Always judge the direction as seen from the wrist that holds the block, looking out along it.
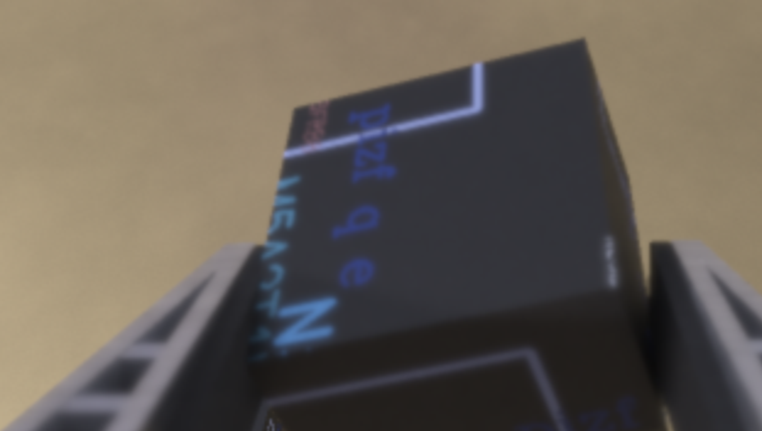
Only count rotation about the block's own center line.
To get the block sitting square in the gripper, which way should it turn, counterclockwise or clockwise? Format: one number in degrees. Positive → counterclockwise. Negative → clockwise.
-16
